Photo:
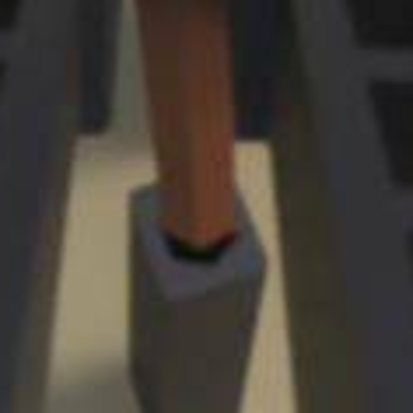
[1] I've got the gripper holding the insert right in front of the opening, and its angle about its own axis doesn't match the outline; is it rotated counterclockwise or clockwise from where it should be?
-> It's rotated 21° clockwise from where it should be.
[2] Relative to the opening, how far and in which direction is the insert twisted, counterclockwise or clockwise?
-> It's twisted 21° clockwise.
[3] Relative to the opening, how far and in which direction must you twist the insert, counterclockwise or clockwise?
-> Twist it 21° counterclockwise.
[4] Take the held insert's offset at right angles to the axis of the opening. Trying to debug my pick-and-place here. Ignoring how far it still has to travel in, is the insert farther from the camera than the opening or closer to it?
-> Closer
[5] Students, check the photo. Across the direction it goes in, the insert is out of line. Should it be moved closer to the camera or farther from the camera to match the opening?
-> Farther
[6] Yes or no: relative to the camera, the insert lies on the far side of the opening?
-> No
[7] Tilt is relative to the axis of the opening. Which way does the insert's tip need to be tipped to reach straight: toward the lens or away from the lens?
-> Away from the lens, by 2°.
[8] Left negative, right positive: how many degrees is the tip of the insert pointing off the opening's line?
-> 5°
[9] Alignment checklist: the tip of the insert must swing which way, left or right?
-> left
